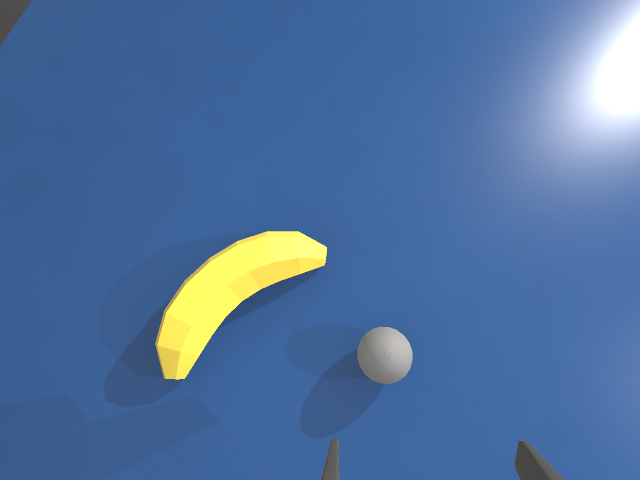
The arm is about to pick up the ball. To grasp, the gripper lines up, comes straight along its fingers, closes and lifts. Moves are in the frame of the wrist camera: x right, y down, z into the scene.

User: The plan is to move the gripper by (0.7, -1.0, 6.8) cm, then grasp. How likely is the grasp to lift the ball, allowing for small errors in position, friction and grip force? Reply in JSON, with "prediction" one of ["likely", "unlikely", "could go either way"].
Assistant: {"prediction": "could go either way"}
